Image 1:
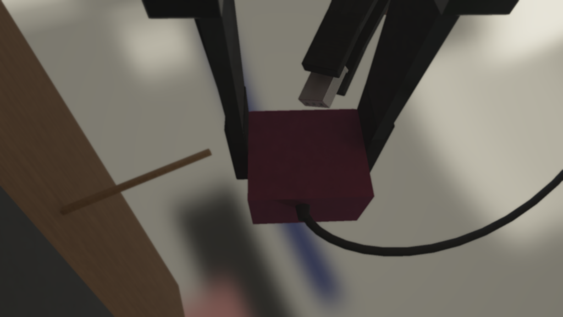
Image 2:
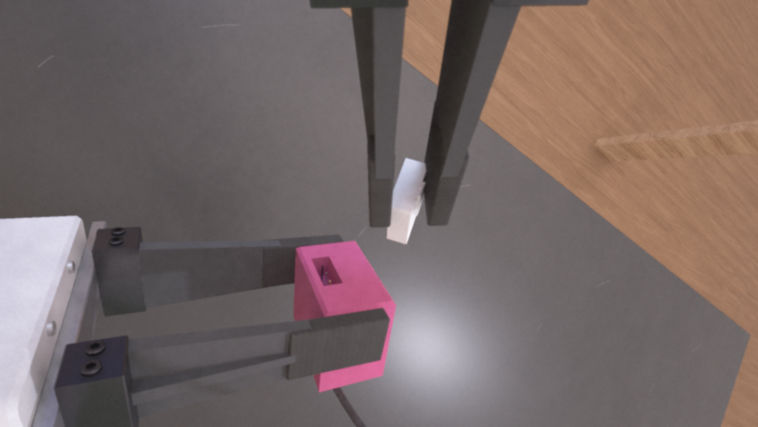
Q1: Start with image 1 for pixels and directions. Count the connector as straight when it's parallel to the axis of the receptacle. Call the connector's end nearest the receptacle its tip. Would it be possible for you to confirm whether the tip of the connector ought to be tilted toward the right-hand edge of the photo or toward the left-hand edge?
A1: It ought to be tilted toward the right-hand edge.
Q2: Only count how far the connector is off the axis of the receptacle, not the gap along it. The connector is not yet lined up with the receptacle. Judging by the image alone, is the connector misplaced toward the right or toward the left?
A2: Toward the right
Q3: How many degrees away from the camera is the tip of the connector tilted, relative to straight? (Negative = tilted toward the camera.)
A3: 15°
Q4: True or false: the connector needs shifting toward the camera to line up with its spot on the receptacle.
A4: True
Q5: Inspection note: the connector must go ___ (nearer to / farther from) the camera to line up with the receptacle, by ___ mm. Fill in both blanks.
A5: Nearer to, 30 mm
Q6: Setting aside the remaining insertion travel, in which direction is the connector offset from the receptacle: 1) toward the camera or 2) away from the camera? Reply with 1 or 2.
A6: 2
